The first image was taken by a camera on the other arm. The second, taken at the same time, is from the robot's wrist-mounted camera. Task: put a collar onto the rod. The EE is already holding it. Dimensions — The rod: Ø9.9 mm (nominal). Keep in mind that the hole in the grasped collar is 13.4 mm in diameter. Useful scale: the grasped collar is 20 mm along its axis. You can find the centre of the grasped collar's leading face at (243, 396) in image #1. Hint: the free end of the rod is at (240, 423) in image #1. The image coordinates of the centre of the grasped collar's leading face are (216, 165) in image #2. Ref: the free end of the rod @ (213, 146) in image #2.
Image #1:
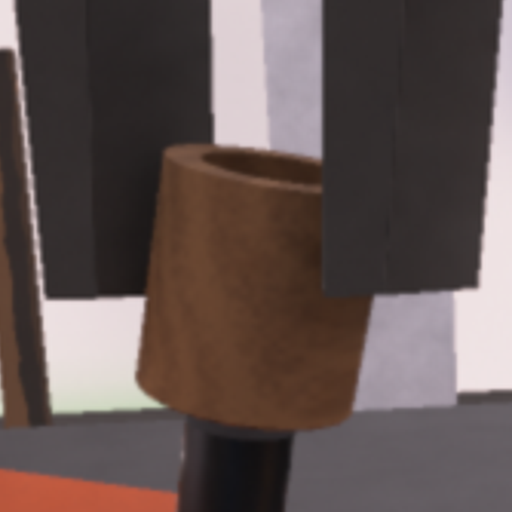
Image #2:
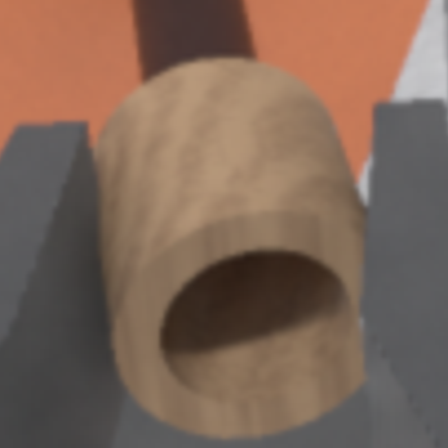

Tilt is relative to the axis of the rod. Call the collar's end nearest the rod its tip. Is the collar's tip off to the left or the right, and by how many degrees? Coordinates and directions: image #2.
The left, 2.4°
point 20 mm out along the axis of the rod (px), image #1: (267, 195)
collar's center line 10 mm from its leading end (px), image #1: (261, 284)
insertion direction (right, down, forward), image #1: [-0.10, 0.91, 0.40]
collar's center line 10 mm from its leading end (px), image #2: (235, 242)
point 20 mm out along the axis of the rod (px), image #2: (241, 308)
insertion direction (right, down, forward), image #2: [-0.22, -0.50, 0.84]
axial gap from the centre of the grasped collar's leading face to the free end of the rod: 3 mm
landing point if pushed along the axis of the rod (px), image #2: (213, 146)
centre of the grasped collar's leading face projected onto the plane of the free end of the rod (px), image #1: (240, 423)
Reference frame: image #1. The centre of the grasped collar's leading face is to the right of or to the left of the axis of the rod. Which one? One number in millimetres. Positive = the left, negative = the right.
0
